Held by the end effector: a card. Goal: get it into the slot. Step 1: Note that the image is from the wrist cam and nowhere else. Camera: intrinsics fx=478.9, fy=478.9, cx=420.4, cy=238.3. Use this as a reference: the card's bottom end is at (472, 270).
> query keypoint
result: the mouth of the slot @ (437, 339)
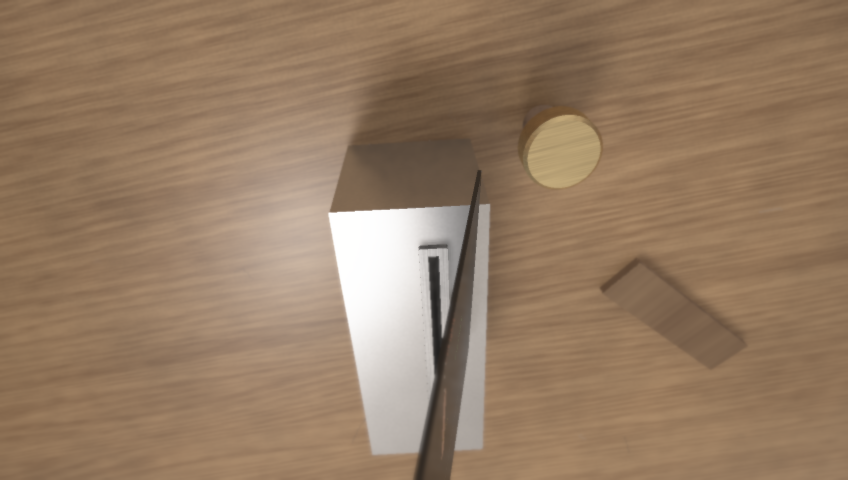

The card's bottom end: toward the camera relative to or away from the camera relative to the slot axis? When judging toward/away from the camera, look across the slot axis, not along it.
Toward

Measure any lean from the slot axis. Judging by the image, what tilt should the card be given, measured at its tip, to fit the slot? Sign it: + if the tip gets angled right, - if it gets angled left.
-11.9°

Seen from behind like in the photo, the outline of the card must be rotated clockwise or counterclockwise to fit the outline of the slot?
counterclockwise

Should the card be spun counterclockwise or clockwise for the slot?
Counterclockwise

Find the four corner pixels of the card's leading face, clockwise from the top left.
(477, 175), (481, 175), (469, 345), (465, 344)

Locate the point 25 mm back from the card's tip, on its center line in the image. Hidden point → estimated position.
(461, 342)

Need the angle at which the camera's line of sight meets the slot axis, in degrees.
44.6

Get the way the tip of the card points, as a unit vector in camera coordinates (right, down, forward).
[0.18, -0.53, 0.83]

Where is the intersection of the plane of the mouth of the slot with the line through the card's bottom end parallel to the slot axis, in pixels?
(472, 266)
